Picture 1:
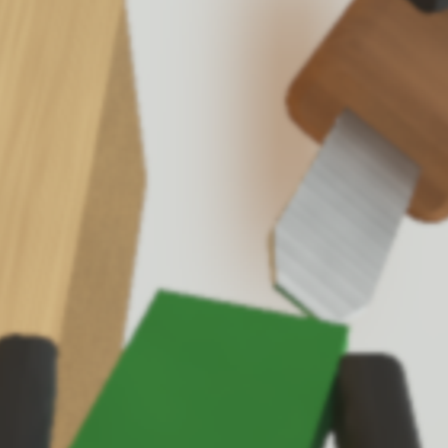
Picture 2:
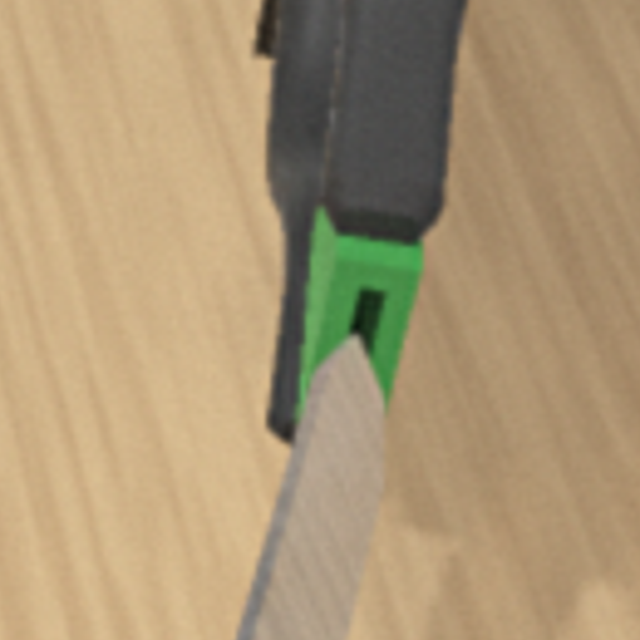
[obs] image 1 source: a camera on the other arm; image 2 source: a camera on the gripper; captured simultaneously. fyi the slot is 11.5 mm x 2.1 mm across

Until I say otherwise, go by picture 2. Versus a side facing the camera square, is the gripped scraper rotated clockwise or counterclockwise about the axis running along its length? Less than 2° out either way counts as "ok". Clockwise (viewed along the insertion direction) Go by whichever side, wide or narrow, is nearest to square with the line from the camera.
Counterclockwise

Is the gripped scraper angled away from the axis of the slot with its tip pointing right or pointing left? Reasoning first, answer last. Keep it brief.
Tip at (366, 367)
30 mm back along its center line: (299, 618)
If it were straight, that would be at (353, 630)
The difference has a component of 54.9 px left
At about 15.7 px/mm, that's 54.9 / 15.7 = 3.5 mm
Its rear end leans asin(3.5 / 30) = 7° that way, so its tip points right
Answer: Right

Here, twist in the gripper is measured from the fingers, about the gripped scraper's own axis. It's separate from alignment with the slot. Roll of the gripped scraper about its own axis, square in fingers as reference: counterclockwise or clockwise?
Counterclockwise

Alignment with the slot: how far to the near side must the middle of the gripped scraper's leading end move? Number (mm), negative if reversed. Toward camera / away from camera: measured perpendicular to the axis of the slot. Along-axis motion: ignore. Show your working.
Picture 2: tip at (366, 367), slot at (357, 352)
Picture 1: tip at (300, 306), slot at (250, 340)
Let g be the gap along the axis, d the offset away from picture 2's camera, and s the offset to the right in picture 2
s ≈ 0.7 mm
In picture 2 it looks 1.1 mm out along the axis: 0.56 g + 0.83 d = 1.1
In picture 1 it looks 2.7 mm across the axis (right is positive): -0.99 d - 0.12 s = 2.7
Solving: g = 6.1 mm, d = -2.8 mm
Answer: -2.8

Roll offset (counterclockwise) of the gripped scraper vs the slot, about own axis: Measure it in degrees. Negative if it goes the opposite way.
+32
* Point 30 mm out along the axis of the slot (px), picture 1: (319, 180)
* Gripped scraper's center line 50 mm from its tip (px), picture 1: (385, 131)
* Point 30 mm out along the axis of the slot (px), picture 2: (344, 603)
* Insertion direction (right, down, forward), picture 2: [0.17, -0.66, 0.73]
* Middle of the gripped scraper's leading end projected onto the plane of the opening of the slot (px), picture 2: (368, 321)
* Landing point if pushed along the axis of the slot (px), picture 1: (285, 344)

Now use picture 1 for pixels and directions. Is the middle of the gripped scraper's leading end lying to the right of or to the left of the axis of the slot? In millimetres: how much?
Right, 2.7 mm
